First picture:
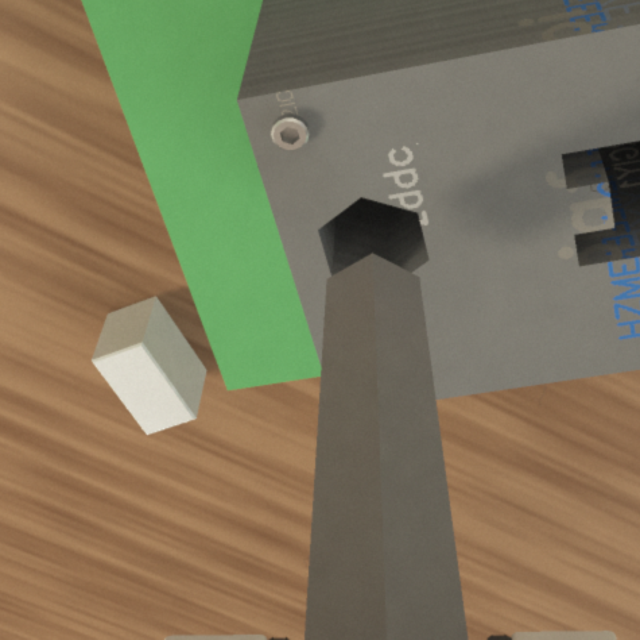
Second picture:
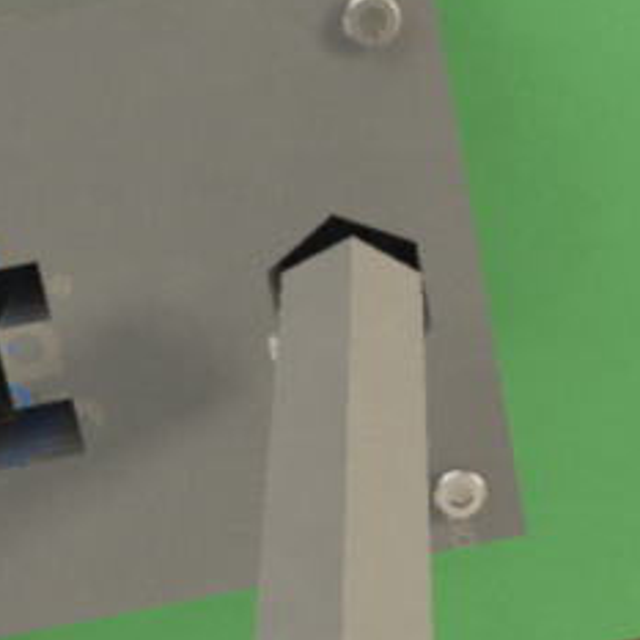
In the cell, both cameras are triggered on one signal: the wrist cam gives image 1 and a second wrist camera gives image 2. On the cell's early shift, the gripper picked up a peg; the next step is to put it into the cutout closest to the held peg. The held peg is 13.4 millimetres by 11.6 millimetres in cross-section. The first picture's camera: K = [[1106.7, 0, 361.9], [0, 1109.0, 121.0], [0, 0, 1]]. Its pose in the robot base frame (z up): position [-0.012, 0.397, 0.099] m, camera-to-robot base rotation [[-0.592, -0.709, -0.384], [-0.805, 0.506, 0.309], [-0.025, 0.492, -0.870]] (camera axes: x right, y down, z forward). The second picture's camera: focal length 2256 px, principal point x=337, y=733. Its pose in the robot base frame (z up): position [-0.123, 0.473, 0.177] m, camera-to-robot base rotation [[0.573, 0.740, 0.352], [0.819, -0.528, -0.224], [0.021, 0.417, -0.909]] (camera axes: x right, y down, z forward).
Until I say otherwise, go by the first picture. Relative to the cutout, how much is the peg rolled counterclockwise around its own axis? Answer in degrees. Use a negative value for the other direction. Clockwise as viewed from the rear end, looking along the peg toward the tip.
-11
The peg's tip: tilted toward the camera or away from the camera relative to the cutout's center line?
away
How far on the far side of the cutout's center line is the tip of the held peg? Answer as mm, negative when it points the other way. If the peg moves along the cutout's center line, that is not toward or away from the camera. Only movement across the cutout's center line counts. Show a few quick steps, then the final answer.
The first picture: tip at x=373, y=302, cutout at x=373, y=245
The second picture: tip at x=351, y=309, cutout at x=349, y=300
Let g be the gap along the axis, d the offset away from the first picture's camera, and s the offset to the right in the first picture
s ≈ 0.2 mm
In the first picture it looks 7.2 mm out along the axis: 0.59 g + 0.81 d = 7.2
In the second picture it looks 0.8 mm out along the axis: 0.24 g - 0.96 d - 0.14 s = 0.8
Solving: g = 10.0 mm, d = 1.6 mm
Answer: 1.6
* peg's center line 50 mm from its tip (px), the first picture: x=382, y=563
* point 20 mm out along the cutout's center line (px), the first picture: x=371, y=345
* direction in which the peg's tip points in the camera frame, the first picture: [-0.01, -0.27, 0.96]
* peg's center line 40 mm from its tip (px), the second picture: x=345, y=578
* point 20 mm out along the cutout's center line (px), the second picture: x=356, y=360
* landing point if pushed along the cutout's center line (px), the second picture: x=348, y=282
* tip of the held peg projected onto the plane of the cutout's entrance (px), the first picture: x=374, y=255
